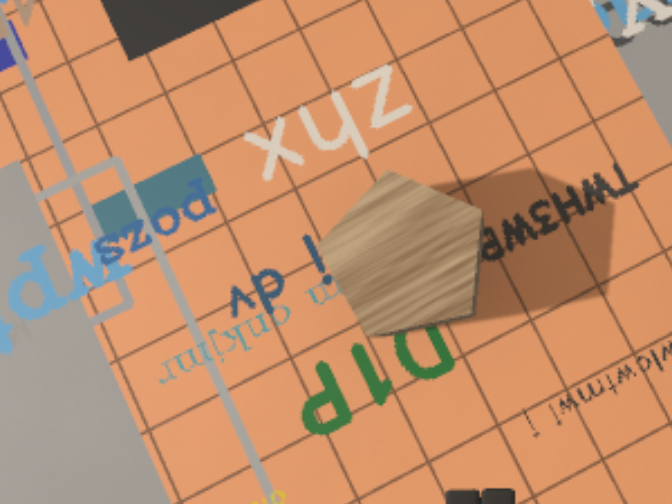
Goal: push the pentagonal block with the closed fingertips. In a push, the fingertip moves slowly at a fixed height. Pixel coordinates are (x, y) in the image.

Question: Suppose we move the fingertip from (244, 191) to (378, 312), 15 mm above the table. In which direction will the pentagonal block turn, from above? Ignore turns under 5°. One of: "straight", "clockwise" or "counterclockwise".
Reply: counterclockwise
